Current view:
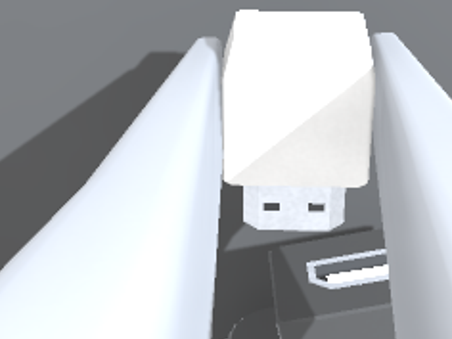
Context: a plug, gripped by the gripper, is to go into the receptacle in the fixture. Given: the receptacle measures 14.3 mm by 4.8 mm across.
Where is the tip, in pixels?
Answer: (293, 221)
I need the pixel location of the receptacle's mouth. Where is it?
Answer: (364, 267)
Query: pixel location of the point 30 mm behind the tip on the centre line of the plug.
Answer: (299, 32)
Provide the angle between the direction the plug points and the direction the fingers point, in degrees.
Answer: 89°
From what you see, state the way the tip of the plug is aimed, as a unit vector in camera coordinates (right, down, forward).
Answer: [-0.01, 0.86, 0.52]
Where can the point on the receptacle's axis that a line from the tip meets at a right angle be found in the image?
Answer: (354, 208)
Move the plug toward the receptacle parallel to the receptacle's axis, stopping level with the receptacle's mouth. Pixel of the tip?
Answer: (304, 280)
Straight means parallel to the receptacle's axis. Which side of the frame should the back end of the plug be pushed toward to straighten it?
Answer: Left
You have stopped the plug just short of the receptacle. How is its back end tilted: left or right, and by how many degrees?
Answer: Right, 10°
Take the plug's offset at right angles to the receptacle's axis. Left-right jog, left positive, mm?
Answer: -9 mm
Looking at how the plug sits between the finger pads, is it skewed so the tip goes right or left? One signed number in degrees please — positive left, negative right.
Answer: 3
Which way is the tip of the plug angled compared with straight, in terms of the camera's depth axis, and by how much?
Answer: Away from the camera, 3°
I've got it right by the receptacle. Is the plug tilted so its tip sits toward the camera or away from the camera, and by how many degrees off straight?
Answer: Tip away from the camera, 3°
